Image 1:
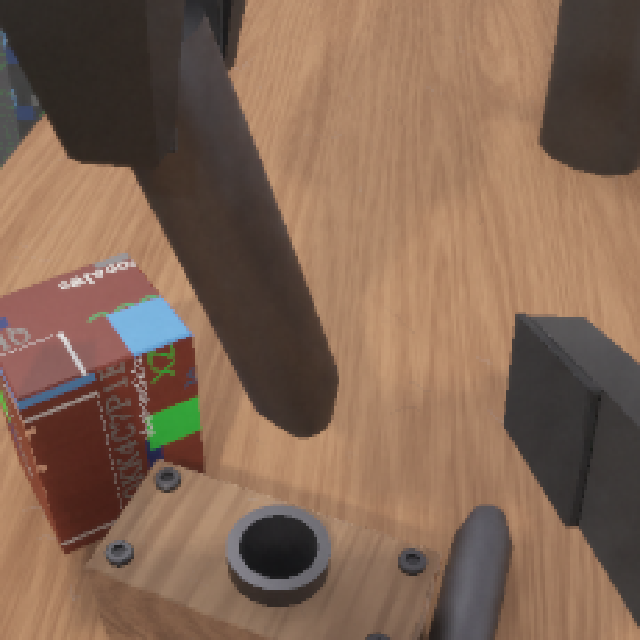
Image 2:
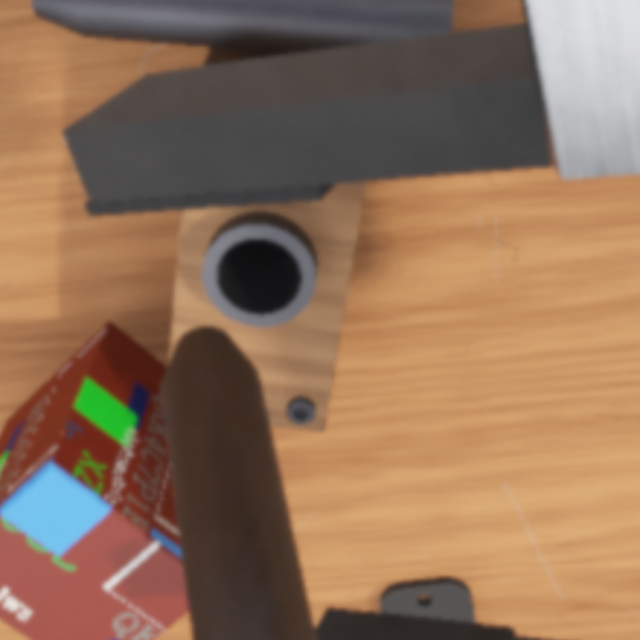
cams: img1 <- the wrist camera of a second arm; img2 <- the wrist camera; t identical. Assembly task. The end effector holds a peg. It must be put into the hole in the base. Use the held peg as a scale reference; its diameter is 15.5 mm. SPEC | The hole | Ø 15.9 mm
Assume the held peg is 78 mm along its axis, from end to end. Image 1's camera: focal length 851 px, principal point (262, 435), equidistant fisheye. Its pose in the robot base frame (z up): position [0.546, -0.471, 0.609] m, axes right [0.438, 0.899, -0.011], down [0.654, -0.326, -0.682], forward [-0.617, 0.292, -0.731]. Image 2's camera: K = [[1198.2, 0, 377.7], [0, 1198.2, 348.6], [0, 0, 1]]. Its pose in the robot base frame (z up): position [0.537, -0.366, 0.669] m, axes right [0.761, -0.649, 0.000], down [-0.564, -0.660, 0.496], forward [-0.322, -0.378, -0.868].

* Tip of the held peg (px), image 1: (307, 415)
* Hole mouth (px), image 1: (278, 546)
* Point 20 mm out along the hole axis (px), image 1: (279, 482)
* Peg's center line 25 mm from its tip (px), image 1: (268, 325)
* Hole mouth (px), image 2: (259, 277)
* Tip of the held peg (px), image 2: (204, 347)
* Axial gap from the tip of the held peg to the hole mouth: 32.7 mm
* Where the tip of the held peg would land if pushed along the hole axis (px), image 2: (226, 259)
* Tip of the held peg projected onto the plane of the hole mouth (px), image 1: (302, 527)
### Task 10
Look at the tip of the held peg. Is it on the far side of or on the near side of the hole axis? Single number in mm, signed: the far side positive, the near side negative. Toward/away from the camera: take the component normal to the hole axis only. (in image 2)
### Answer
-2.1
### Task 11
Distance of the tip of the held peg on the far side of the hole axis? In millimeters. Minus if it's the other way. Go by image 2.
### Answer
-2.1
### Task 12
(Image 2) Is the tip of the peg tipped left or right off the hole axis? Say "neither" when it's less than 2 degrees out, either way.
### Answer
Left
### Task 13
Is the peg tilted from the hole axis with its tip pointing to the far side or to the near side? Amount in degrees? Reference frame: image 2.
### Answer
9.5 degrees to the near side
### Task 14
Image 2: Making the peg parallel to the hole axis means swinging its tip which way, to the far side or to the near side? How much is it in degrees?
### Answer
9.5 degrees to the far side
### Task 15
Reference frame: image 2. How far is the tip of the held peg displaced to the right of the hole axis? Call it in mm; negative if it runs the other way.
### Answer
-6.5
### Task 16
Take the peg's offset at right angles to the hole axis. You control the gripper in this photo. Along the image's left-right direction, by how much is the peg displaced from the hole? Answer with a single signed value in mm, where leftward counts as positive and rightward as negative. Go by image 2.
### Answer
+6.5 mm
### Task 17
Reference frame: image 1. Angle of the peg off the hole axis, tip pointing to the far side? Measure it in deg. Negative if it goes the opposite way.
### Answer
9.9
